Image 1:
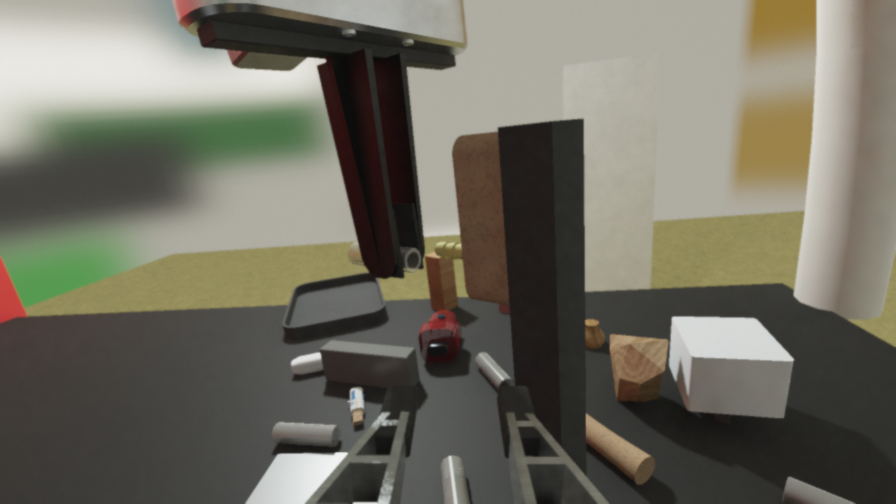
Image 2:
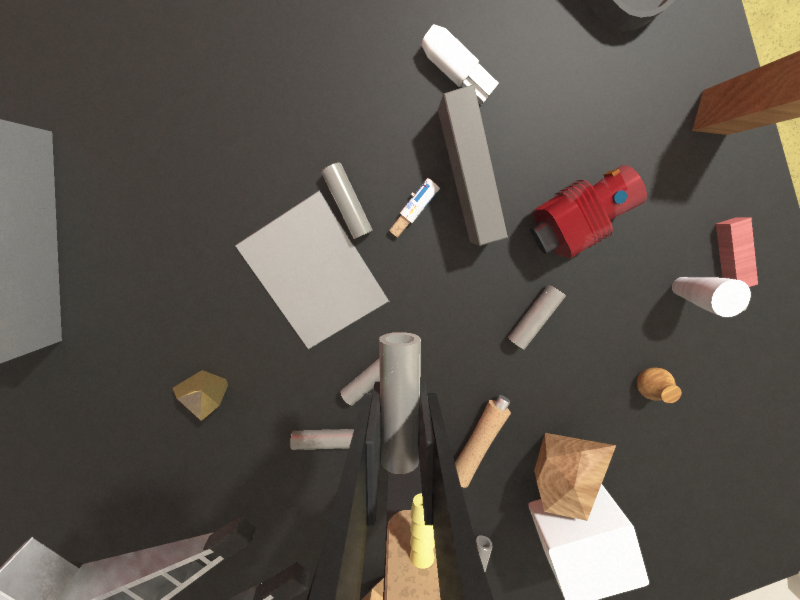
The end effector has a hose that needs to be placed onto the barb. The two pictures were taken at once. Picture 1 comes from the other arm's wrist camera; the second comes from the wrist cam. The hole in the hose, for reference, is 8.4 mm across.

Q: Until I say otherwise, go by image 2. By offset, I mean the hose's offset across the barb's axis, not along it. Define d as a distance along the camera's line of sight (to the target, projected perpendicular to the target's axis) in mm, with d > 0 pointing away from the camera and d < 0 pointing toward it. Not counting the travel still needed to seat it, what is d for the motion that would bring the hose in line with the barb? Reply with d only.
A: -4.1

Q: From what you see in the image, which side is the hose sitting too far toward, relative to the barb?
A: The left

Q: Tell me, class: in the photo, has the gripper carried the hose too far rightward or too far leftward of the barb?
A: It has carried it too far leftward.
